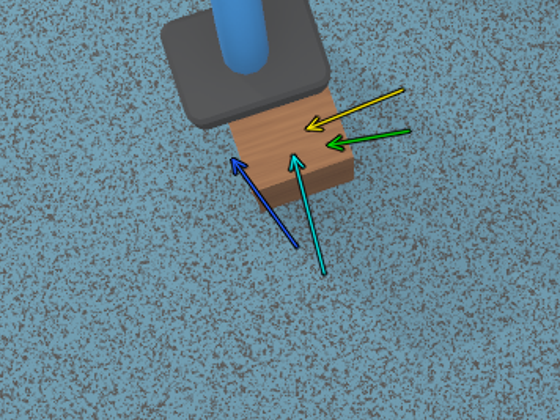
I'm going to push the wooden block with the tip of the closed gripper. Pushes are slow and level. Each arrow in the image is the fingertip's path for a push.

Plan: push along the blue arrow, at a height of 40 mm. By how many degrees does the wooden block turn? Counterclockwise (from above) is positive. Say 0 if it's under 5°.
-35
